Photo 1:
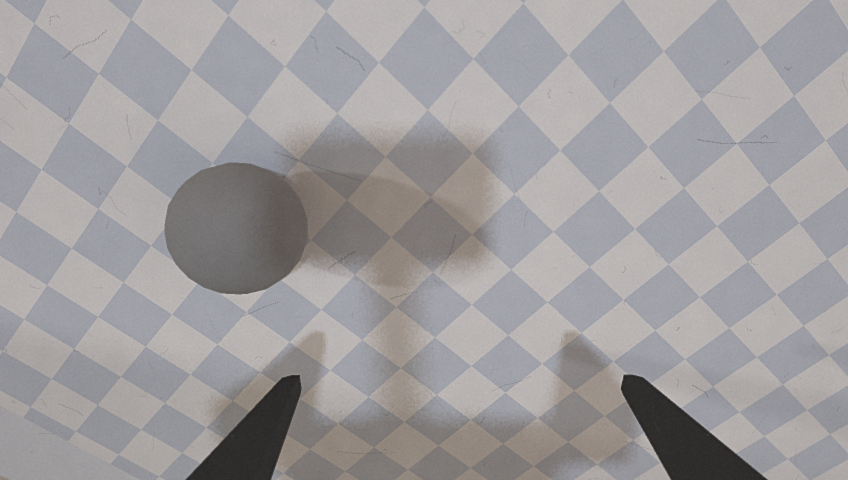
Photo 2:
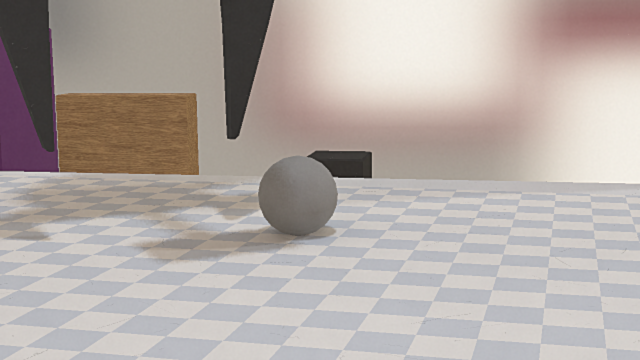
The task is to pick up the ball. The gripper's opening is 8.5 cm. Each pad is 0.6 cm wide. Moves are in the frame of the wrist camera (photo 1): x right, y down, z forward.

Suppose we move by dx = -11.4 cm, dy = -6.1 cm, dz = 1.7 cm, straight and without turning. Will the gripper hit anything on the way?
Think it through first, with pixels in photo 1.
Path of the gripper's tip: (461, 381) to (82, 161)
Height above the table: 4.3 cm to 0.4 cm
After 9.9 cm, a finger hits the ball at (303, 224).
Answer: Yes.

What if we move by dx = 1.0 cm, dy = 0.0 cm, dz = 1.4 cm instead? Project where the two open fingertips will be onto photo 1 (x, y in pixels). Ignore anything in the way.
(347, 366) and (633, 365)

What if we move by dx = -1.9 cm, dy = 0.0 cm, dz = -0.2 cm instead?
(227, 384) and (553, 383)

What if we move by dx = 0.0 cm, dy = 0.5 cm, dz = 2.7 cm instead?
(325, 369) and (585, 369)

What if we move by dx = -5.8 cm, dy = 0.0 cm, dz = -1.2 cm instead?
(41, 399) and (402, 398)
